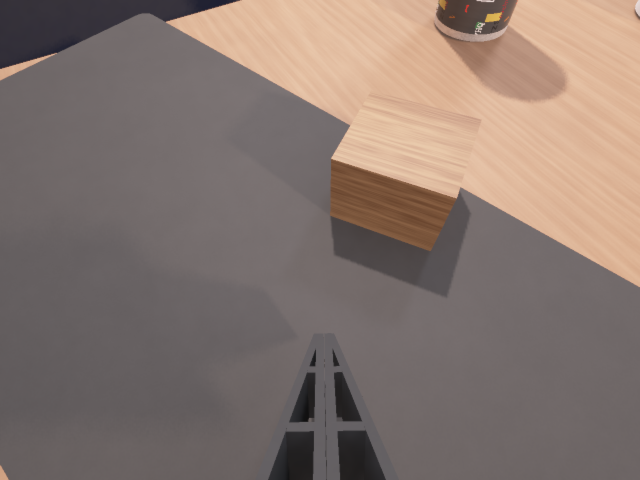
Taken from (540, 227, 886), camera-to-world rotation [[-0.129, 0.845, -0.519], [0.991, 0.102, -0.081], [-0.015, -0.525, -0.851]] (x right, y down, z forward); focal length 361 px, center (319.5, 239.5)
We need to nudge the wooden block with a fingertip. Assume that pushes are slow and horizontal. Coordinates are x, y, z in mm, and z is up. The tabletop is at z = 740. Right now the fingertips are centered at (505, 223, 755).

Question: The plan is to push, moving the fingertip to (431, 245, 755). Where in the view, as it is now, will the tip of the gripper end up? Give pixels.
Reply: (391, 194)

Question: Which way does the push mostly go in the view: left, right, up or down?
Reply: up

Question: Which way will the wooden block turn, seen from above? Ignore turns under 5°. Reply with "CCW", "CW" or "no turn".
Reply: no turn

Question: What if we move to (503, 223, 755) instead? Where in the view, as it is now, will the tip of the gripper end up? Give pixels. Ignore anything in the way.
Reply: (324, 343)

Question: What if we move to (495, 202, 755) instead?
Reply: (275, 315)

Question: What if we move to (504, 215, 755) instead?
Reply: (304, 342)

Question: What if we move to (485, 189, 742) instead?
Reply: (253, 299)

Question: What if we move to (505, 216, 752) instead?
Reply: (306, 348)

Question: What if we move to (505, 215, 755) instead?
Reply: (303, 345)
